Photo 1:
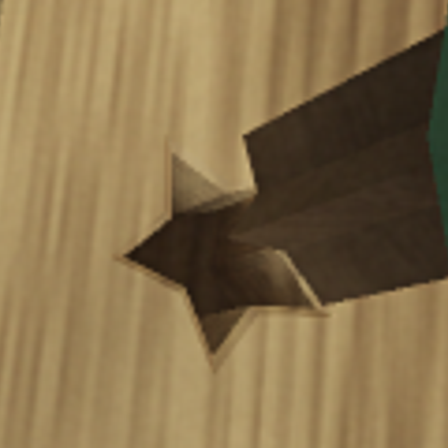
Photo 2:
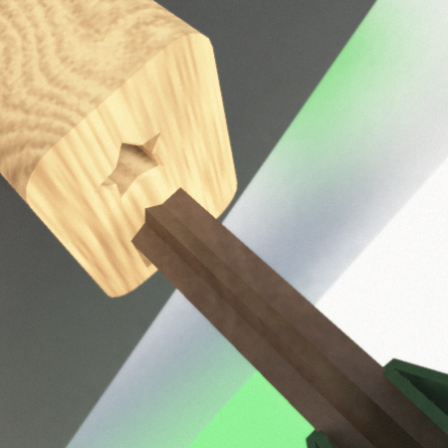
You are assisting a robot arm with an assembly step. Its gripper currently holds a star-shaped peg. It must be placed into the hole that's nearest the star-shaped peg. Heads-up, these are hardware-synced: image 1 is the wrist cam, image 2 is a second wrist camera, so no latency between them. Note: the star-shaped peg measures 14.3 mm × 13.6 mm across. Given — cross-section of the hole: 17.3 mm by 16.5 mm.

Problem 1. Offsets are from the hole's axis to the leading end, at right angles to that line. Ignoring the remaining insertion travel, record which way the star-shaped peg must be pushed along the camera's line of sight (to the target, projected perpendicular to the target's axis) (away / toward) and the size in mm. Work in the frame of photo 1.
Toward, 4.3 mm

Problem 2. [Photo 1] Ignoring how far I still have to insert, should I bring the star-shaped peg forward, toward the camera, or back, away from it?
I should bring it forward.

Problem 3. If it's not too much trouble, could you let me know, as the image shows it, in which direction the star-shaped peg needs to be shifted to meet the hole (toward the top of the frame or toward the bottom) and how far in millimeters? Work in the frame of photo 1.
Toward the bottom of the frame, 0.8 mm

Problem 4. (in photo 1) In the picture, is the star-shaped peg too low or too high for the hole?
It's too high in the picture.

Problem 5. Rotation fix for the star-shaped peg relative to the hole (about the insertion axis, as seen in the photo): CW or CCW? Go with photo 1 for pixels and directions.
CW

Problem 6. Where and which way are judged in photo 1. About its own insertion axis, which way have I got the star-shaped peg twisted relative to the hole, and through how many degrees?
Counterclockwise, through 14 degrees.

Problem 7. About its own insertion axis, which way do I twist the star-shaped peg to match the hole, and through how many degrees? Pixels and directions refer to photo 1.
Clockwise, through 14 degrees.
